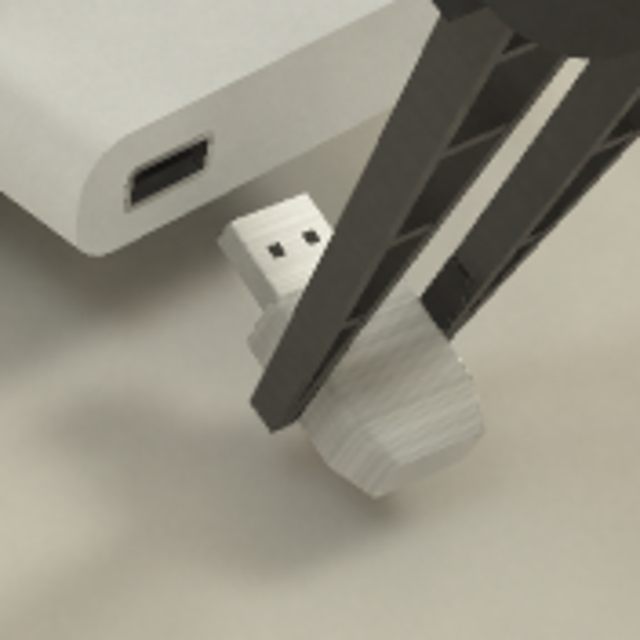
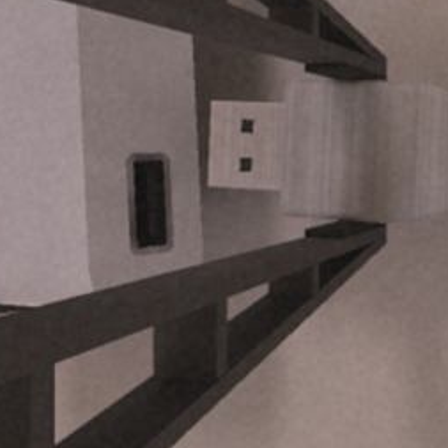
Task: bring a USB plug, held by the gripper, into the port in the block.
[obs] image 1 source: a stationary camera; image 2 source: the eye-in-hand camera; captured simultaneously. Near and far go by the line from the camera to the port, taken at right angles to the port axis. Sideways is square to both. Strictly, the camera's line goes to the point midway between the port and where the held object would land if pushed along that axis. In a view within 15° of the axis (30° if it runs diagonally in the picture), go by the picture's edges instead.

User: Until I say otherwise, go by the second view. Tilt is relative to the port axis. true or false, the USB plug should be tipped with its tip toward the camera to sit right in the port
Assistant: false
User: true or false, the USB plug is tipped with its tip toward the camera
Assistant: true
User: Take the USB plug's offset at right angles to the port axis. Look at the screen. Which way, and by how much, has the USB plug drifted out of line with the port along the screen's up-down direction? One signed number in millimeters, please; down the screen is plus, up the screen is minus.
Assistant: -7.7 mm
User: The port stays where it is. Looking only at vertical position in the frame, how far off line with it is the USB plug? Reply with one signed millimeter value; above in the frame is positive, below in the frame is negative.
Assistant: +7.7 mm
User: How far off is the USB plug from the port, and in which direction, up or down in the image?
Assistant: 7.7 mm up
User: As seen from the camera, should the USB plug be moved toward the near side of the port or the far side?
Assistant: near
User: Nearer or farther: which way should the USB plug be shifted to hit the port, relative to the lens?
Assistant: Nearer
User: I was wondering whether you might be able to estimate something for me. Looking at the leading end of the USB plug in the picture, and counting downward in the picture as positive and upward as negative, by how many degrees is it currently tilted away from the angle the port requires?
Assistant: -7°
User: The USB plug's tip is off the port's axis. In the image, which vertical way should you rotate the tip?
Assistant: Down
